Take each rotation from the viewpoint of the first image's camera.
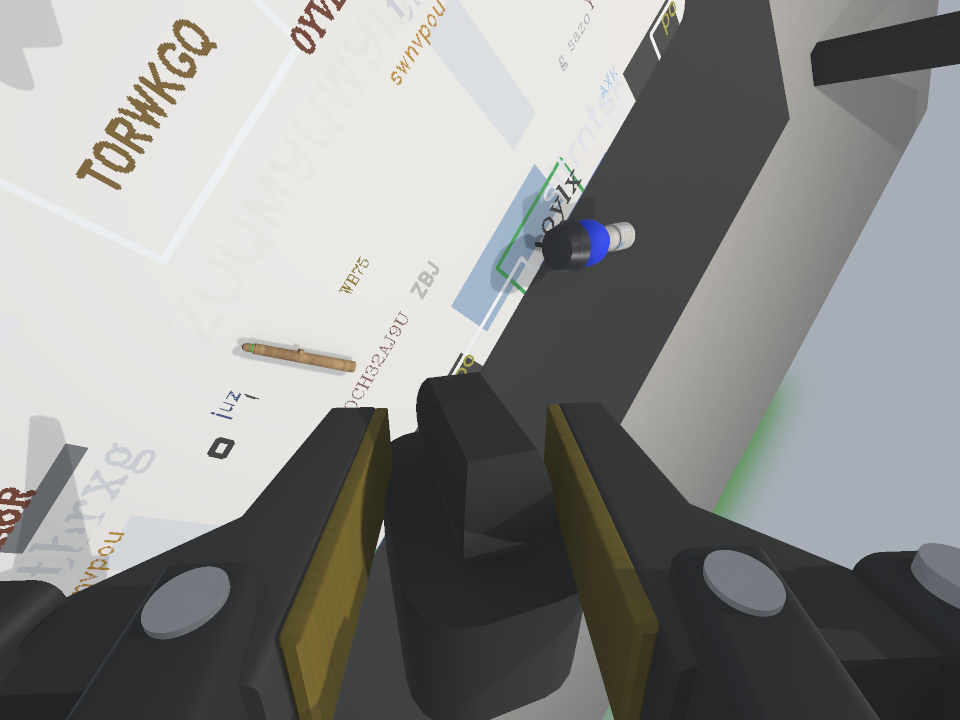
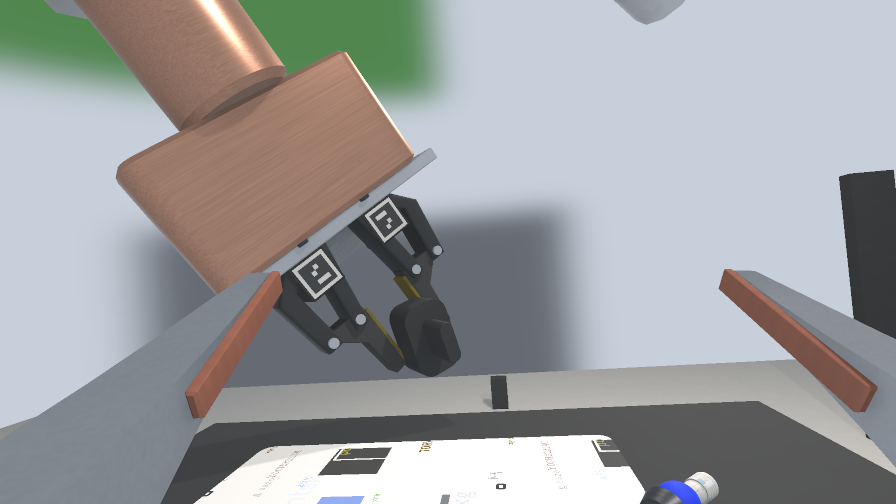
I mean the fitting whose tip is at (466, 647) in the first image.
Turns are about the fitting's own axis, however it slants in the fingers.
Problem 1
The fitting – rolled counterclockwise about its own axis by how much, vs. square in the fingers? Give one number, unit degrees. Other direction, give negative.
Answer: +17
